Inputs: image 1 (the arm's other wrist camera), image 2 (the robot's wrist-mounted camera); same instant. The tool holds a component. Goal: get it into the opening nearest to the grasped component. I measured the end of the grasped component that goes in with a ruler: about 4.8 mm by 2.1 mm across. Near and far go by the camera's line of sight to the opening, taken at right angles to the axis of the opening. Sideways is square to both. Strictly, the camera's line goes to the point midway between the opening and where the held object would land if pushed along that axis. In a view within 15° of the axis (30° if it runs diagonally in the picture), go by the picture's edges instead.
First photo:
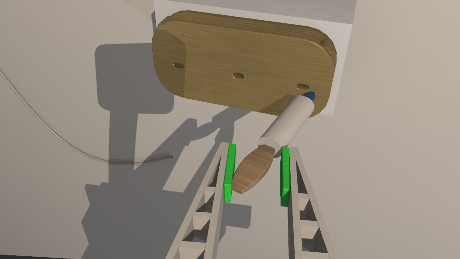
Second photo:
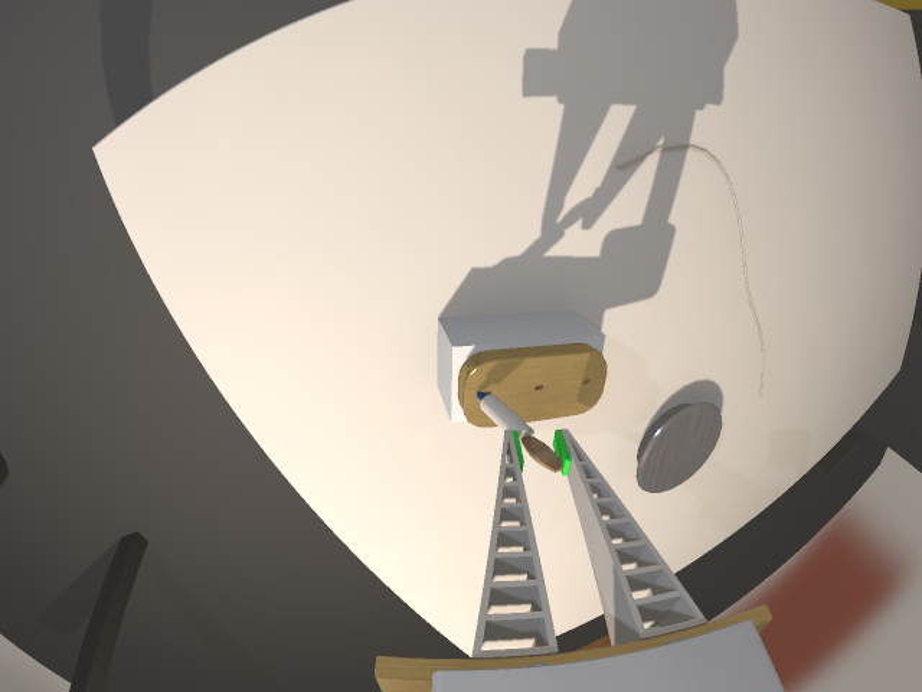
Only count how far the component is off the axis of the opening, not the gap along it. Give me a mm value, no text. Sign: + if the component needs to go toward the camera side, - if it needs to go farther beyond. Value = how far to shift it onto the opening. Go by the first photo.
1
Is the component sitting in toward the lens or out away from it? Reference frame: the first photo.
out
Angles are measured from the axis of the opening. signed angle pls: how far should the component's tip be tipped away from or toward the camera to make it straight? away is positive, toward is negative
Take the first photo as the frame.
+2°
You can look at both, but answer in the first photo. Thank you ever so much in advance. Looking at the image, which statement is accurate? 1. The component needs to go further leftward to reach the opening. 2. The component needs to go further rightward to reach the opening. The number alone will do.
1
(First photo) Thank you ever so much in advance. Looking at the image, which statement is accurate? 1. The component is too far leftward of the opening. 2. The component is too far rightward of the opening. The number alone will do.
2
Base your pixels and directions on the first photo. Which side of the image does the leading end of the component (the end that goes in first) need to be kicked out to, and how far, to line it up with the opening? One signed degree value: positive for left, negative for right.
13°
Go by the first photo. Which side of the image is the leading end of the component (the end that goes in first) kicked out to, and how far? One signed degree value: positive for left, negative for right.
-13°
